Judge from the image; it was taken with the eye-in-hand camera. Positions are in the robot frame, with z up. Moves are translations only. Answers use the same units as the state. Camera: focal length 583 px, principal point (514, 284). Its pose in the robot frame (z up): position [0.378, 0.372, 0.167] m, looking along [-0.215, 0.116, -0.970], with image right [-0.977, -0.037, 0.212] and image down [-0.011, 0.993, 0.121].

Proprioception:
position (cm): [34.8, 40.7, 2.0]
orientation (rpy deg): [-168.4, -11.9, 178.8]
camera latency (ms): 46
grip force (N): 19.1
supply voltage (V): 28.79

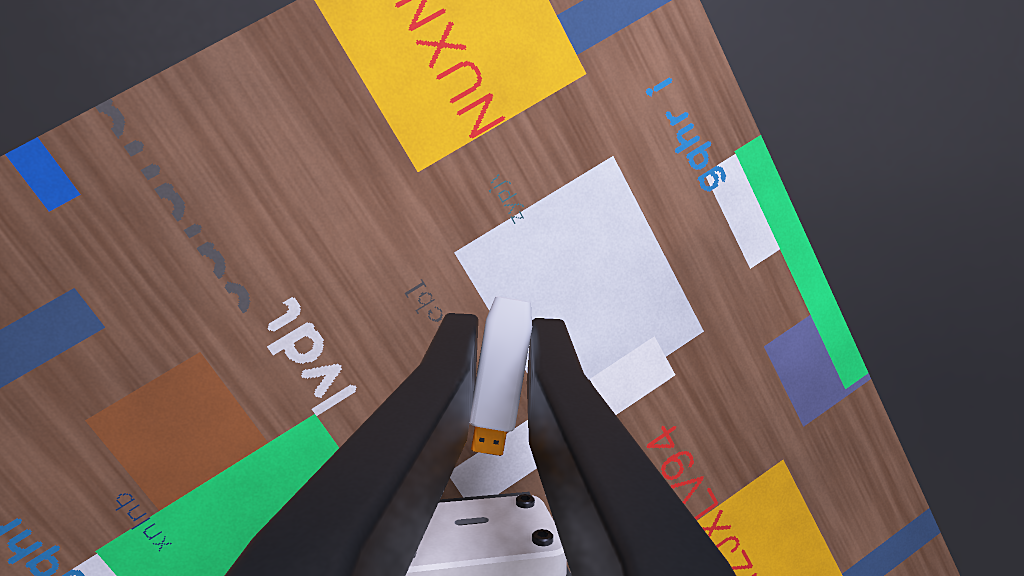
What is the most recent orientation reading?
[-168.4, -11.9, 178.8]

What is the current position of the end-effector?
[34.8, 40.7, 2.0]

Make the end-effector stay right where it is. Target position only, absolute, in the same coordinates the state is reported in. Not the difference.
[34.8, 40.7, 2.0]
